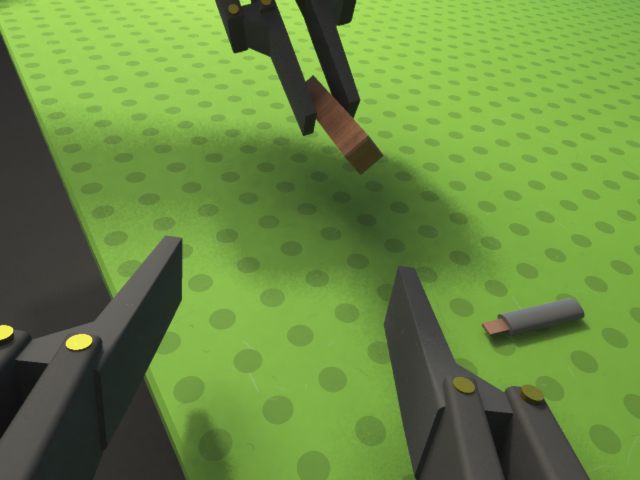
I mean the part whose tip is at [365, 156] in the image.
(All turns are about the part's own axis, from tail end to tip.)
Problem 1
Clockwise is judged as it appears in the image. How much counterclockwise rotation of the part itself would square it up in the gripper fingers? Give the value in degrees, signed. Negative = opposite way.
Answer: -27
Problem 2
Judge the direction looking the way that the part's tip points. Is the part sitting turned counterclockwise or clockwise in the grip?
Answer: clockwise
